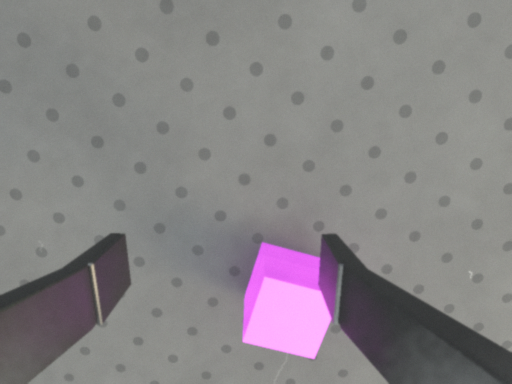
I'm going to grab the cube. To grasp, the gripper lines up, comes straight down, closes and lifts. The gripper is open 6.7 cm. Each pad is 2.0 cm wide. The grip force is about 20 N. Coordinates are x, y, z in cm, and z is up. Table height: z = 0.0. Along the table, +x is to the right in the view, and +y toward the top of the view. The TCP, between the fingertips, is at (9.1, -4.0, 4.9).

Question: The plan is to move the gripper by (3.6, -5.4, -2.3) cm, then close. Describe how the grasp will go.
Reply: It's held firmly, and lifts cleanly.
